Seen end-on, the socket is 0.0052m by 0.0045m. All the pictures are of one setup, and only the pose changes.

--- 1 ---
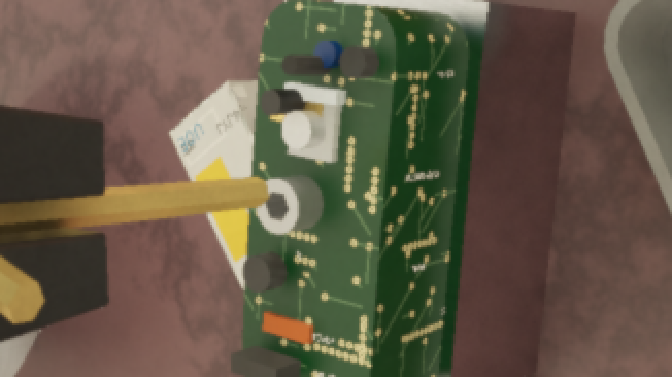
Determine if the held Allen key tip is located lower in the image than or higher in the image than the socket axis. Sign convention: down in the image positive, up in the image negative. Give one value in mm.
-3
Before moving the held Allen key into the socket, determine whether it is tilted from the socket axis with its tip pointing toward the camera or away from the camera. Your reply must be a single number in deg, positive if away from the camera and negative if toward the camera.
1
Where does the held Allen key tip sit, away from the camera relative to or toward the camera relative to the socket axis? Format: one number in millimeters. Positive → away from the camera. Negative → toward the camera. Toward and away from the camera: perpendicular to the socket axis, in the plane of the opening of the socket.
-5
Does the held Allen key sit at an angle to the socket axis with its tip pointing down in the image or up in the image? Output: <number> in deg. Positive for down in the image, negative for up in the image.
2

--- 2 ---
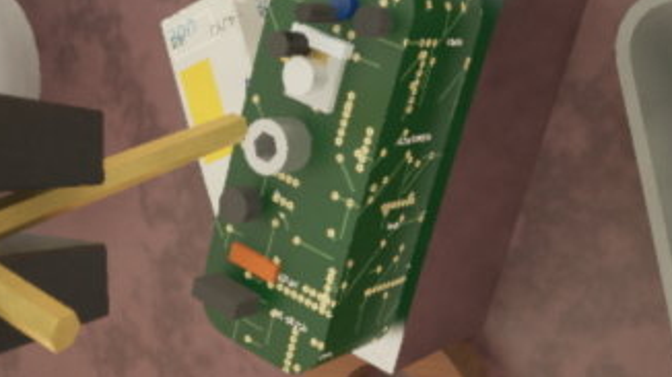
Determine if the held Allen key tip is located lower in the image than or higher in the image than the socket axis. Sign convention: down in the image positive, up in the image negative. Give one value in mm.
-4
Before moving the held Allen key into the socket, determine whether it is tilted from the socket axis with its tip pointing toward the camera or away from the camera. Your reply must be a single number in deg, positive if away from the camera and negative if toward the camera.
3
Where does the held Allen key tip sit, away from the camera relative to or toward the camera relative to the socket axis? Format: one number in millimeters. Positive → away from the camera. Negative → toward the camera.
-2
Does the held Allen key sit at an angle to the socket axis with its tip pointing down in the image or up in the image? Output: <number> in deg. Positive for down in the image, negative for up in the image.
-9

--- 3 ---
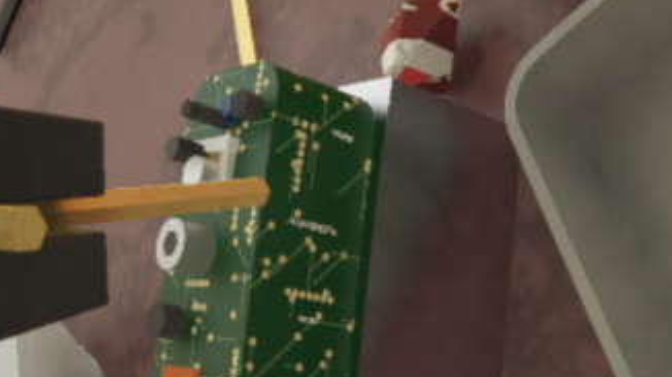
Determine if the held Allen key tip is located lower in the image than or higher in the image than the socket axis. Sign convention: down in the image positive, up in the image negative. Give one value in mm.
-12
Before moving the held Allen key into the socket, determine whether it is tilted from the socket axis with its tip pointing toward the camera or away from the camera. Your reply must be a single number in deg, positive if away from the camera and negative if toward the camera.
16
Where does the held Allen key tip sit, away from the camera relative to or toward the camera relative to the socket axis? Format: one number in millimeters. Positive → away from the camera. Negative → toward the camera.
-24
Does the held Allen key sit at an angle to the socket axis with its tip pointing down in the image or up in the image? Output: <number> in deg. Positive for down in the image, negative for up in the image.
-14

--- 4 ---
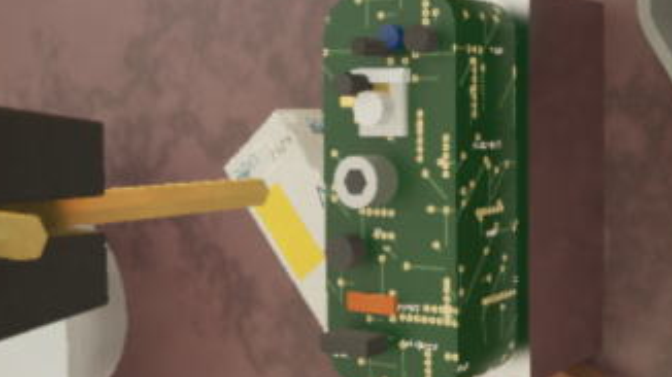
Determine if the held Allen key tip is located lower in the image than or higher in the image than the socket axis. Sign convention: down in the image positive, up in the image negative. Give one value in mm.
0
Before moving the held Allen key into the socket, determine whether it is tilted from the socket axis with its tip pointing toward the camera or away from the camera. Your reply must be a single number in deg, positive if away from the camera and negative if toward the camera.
0
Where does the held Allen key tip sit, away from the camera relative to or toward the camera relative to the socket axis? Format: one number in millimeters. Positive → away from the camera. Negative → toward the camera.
0
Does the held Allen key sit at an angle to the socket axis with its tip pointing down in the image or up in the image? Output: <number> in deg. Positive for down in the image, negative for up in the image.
0
